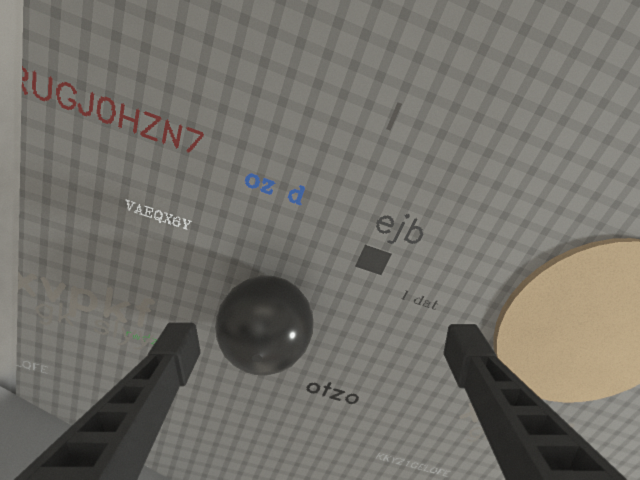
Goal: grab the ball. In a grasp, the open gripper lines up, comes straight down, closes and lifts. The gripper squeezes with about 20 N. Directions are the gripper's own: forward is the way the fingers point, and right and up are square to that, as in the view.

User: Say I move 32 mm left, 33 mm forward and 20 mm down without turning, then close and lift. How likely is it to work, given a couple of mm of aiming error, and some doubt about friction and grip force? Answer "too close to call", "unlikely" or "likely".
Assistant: likely

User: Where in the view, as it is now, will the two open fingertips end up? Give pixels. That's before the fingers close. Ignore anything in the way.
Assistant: (158, 326) and (344, 327)

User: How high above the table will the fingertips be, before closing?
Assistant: 22 mm

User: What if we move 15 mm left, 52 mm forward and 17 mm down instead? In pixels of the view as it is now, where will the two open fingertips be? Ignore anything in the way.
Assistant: (208, 296) and (377, 297)

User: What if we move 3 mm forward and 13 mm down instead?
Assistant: (206, 360) and (437, 361)

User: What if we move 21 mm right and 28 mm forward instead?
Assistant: (269, 294) and (472, 294)
